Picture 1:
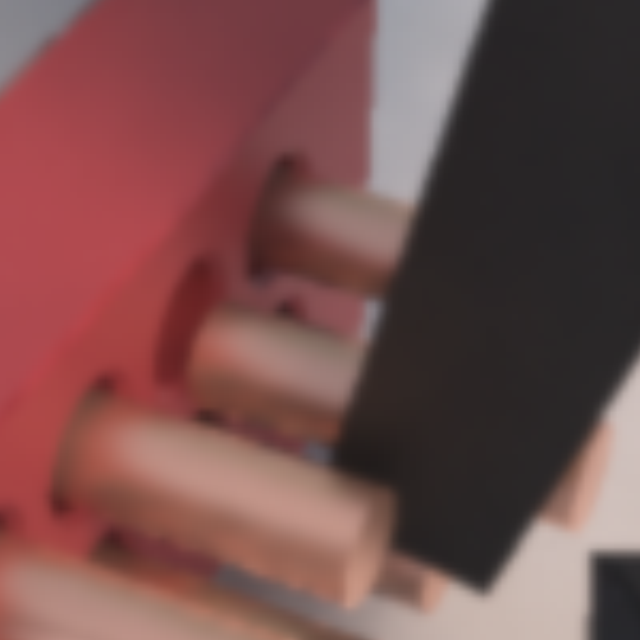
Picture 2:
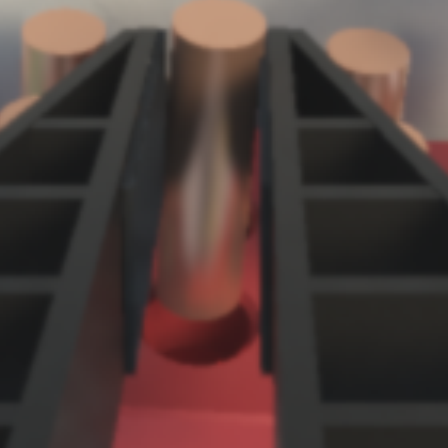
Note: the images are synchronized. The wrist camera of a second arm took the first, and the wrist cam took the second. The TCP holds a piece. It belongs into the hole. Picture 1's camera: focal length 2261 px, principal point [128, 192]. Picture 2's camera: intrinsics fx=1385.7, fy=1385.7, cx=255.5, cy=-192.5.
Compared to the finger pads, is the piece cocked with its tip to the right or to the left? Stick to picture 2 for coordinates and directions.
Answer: left
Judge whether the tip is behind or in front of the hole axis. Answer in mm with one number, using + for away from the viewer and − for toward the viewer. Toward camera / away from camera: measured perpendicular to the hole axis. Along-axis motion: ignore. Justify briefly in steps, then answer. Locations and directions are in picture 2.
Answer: Picture 2: tip at [198, 288], hole at [198, 318]
Picture 1: tip at [212, 352], hole at [191, 326]
Let g be the gap along the axis, d the offset away from picture 2's camera, and s the offset to the right in picture 2
s ≈ -0.2 mm
In picture 2 it looks 2.7 mm out along the axis: 0.73 g + 0.69 d = 2.7
In picture 1 it looks 1.4 mm across the axis (down is positive): 0.74 d + 0.67 s = 1.4
Solving: g = 1.7 mm, d = 2.1 mm
Answer: +2.1
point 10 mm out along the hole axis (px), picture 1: [309, 365]
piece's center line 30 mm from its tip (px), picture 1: [585, 475]
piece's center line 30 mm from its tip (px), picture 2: [218, 27]
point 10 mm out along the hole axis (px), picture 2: [204, 236]
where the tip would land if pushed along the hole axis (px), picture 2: [197, 302]
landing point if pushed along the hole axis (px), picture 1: [192, 345]
